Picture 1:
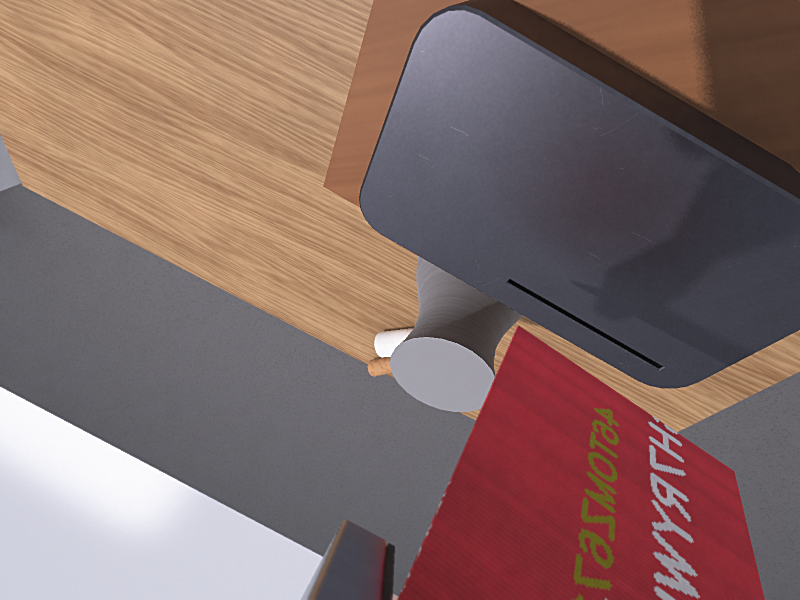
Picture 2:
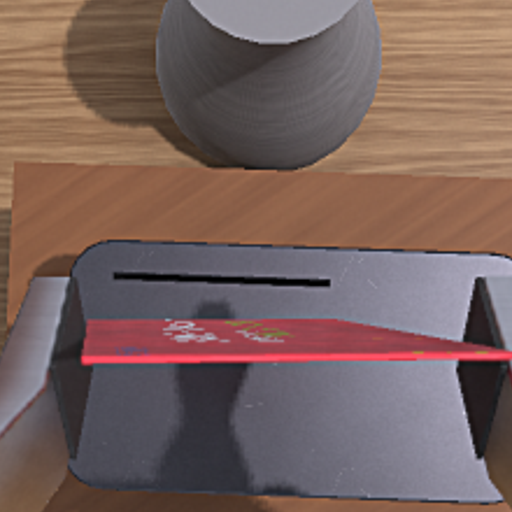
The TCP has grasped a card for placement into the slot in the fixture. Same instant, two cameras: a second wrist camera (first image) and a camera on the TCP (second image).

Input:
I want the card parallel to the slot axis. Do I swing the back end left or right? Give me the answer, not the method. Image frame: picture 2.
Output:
Left
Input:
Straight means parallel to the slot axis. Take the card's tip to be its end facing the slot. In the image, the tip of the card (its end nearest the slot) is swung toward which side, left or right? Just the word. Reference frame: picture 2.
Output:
left
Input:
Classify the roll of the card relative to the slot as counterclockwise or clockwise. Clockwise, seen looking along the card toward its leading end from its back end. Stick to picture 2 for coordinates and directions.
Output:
Counterclockwise
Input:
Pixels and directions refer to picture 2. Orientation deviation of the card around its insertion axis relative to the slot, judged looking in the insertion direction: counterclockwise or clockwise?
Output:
counterclockwise
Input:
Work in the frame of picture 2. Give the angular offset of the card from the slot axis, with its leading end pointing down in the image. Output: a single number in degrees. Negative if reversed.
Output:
-4
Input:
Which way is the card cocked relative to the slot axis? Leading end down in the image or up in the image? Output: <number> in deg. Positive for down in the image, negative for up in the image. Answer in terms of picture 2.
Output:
-4
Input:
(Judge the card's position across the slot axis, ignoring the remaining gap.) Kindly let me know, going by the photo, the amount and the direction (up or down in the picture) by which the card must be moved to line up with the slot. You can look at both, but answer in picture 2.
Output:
Up, 11 mm
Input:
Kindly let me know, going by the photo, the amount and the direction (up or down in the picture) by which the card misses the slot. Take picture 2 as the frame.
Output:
Down, 11 mm
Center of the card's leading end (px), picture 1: (620, 395)
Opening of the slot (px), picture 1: (585, 325)
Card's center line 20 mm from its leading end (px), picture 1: (617, 468)
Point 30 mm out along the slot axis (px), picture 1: (586, 405)
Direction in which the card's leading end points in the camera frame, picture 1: [0.45, -0.47, 0.76]
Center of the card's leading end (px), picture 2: (215, 321)
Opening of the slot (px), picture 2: (221, 279)
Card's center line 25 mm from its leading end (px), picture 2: (232, 328)
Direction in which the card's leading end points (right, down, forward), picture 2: [-0.17, -0.04, 0.98]
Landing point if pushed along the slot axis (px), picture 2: (221, 324)
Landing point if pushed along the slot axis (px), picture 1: (611, 302)
